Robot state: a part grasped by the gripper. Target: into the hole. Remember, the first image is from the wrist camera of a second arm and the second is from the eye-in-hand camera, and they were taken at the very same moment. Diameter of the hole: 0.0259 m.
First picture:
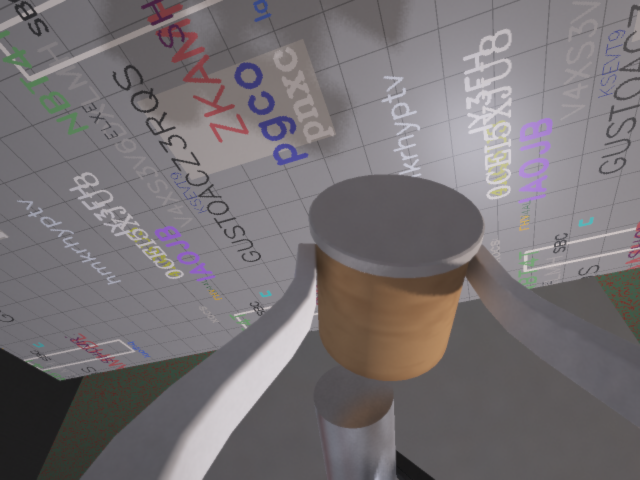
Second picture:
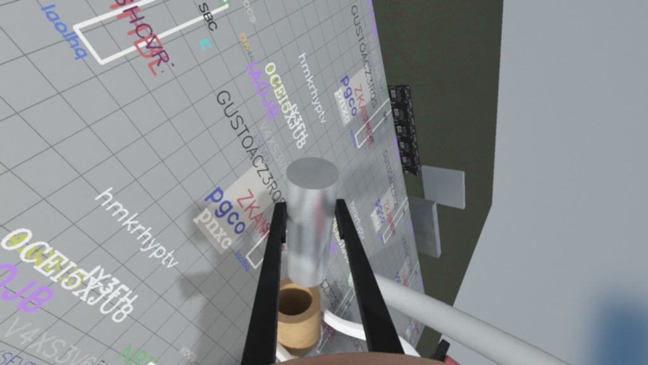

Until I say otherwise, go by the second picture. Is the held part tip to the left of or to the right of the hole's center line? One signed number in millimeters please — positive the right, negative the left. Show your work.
Leading end at (307, 269), hole at (293, 298)
Gap along the axis ≈ 24.2 mm
Pushed straight in, it lands at (308, 295)
Its miss has a component of 14.9 px to the right
Scale that way ≈ 1.49 px/mm
Offset = 14.9 / 1.49 = 10.0 mm
Answer: 10.0
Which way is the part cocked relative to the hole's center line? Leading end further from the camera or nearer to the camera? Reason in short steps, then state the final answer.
Leading end at (307, 269)
50 mm back along its center line: (310, 213)
If it were straight, that would be at (306, 203)
The difference has a component of 8.6 px nearer to the camera
At about 1.05 px/mm, that's 8.6 / 1.05 = 8.2 mm
Its tail end leans asin(8.2 / 50) = 9° that way, so its leading end points further from the camera
Answer: further
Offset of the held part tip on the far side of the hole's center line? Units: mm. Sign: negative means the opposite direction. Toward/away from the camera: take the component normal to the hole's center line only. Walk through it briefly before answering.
The second picture: leading end at (307, 269), hole at (293, 298)
The first picture: leading end at (353, 392), hole at (381, 325)
Let g be the gap along the axis, d the offset away from the second picture's camera, and s the offset to the right in the second picture
s ≈ 10.0 mm
In the second picture it looks 16.3 mm out along the axis: 0.63 g + 0.77 d - 0.03 s = 16.3
In the first picture it looks 22.0 mm out along the axis: 0.68 g - 0.39 d + 0.63 s = 22.0
Solving: g = 24.1 mm, d = 1.8 mm
Answer: 1.8
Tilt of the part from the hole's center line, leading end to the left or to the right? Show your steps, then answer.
Leading end at (307, 269)
50 mm back along its center line: (310, 213)
If it were straight, that would be at (306, 203)
The difference has a component of 3.5 px to the right
At about 1.84 px/mm, that's 3.5 / 1.84 = 1.9 mm
Its tail end leans asin(1.9 / 50) = 2° that way, so its leading end points to the left
Answer: left
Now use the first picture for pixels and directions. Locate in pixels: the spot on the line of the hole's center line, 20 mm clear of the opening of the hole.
(377, 367)
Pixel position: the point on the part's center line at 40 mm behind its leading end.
(360, 469)
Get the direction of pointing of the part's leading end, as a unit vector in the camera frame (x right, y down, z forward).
[-0.11, -0.88, -0.45]
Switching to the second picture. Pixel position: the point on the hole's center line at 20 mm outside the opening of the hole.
(292, 277)
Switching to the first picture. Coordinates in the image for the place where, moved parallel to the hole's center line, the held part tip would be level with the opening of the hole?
(355, 342)
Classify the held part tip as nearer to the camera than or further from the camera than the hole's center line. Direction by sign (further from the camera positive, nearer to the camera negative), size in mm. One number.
-7.3
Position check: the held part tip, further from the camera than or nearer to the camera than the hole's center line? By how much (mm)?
nearer, 7.3 mm
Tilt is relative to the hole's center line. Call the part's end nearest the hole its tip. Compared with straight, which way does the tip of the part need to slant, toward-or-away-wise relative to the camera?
Toward the camera
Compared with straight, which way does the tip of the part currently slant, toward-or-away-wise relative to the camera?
Away from the camera
